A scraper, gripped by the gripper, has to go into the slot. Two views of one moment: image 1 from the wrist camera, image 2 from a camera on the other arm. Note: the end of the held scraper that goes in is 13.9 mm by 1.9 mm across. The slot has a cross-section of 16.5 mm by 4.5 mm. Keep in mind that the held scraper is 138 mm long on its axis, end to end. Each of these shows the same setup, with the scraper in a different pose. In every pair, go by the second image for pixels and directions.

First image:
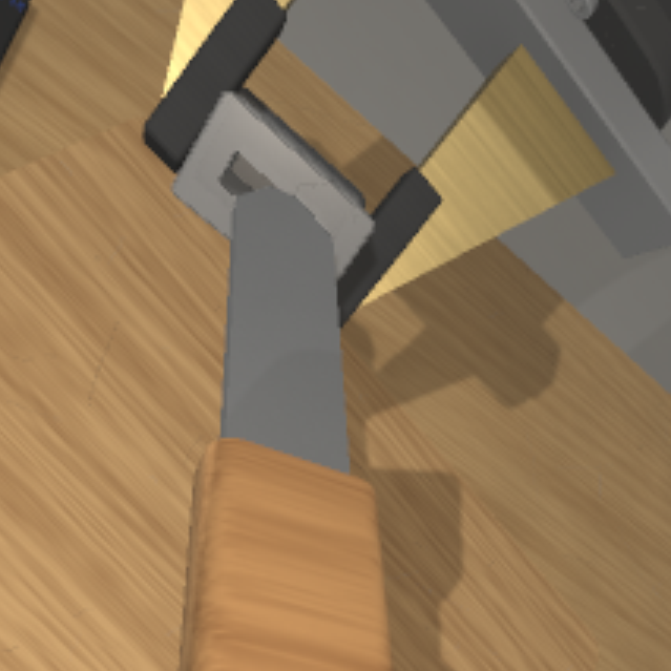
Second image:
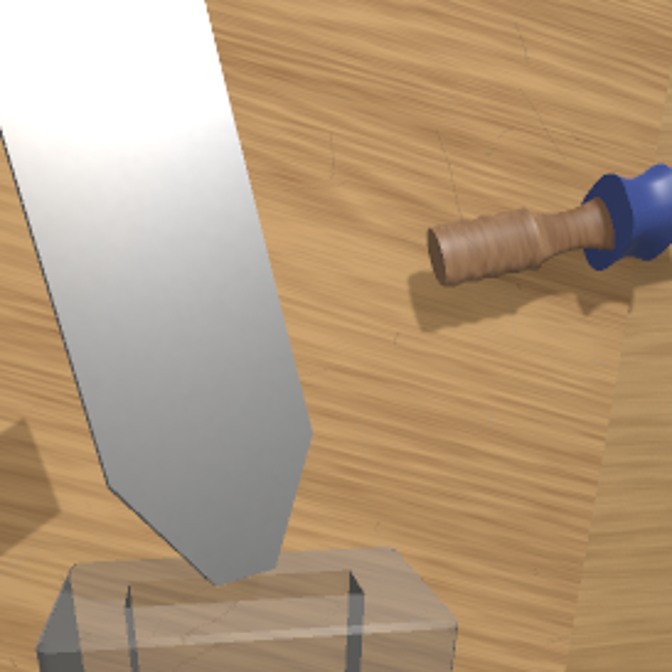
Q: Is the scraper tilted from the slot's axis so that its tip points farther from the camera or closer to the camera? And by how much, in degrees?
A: Closer, 16°
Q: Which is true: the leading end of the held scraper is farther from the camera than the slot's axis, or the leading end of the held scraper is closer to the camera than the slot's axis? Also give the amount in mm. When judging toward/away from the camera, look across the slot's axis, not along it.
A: Closer, 2 mm
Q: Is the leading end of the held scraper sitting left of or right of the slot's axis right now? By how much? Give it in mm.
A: 0 mm
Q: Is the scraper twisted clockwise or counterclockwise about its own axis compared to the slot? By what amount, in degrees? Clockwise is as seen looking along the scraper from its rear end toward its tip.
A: Counterclockwise, 14°
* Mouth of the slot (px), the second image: (243, 587)

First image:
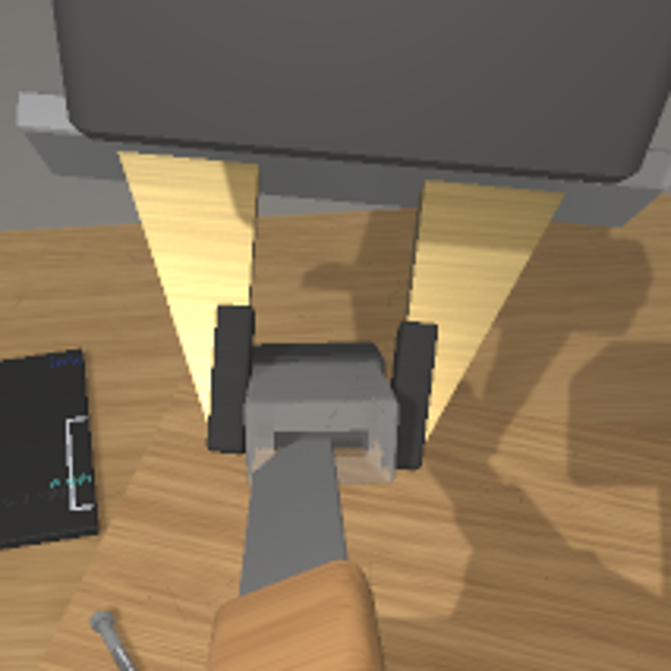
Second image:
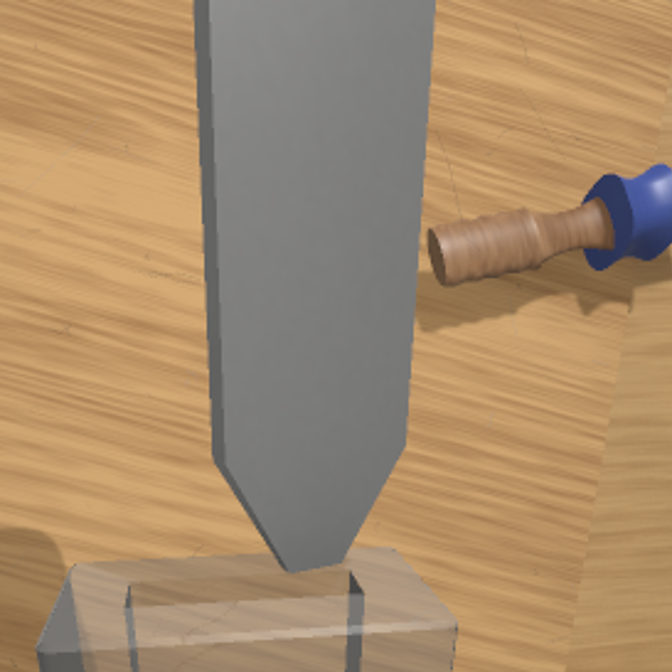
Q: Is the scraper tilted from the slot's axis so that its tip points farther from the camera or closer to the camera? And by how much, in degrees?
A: Closer, 3°
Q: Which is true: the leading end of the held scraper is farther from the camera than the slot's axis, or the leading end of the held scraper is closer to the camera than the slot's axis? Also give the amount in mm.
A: Farther, 1 mm
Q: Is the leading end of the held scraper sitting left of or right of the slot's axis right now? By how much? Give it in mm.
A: Right, 5 mm
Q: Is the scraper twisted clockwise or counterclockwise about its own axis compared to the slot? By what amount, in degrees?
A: Counterclockwise, 22°
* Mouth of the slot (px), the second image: (243, 587)

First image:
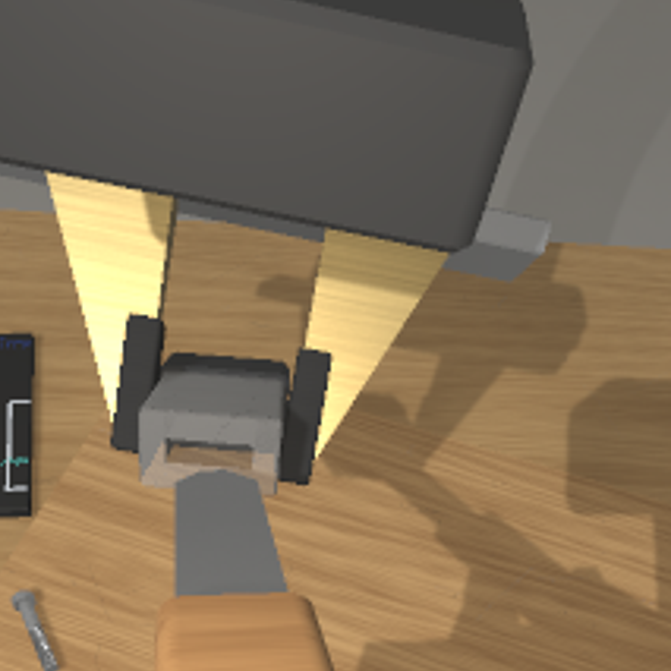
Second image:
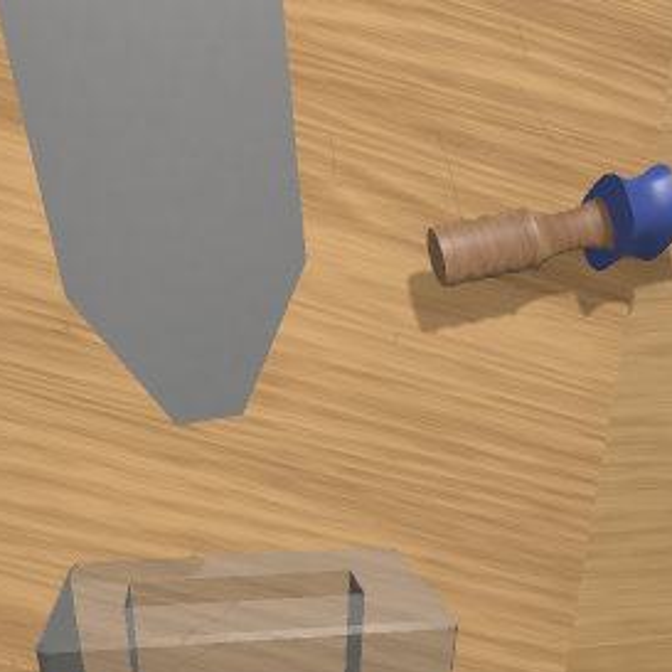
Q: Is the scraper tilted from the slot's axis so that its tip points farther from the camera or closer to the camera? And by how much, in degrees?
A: 0°
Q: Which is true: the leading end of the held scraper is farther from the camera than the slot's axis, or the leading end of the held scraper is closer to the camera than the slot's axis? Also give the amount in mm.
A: 0 mm
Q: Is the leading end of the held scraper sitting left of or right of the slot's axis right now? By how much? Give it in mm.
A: Left, 2 mm
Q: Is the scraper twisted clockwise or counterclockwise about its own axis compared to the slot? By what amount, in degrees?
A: Counterclockwise, 4°
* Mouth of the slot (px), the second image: (243, 587)

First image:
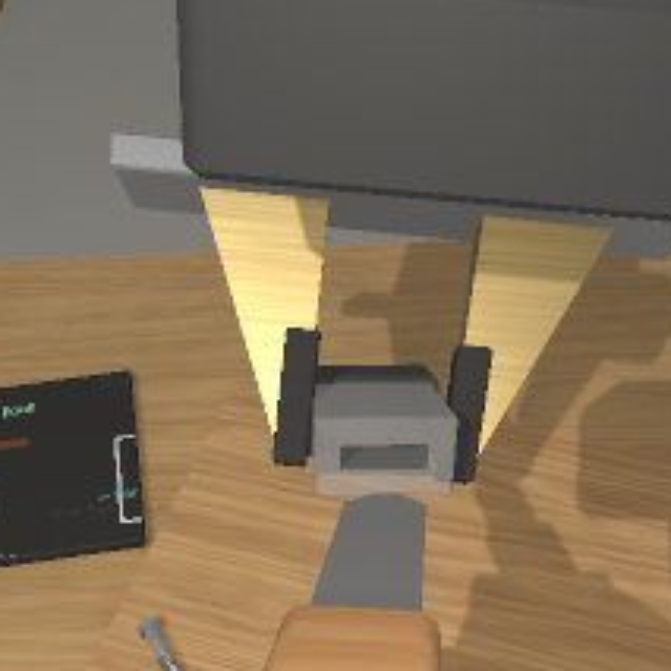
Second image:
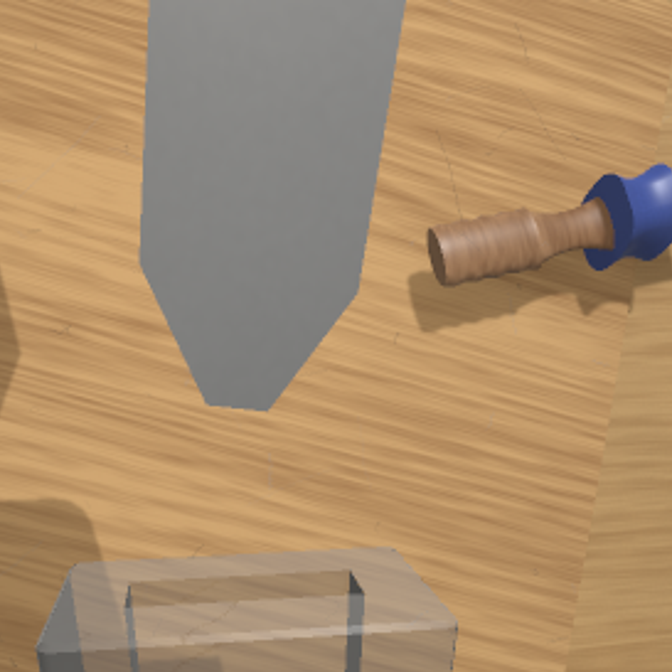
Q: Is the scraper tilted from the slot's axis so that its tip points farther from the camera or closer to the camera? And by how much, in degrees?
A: Closer, 1°
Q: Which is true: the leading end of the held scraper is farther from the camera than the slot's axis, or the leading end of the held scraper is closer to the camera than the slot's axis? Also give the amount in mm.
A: Farther, 4 mm
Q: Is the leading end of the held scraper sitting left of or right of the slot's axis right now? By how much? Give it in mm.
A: 0 mm
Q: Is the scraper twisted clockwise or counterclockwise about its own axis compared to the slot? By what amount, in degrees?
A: 0°
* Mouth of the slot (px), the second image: (243, 587)
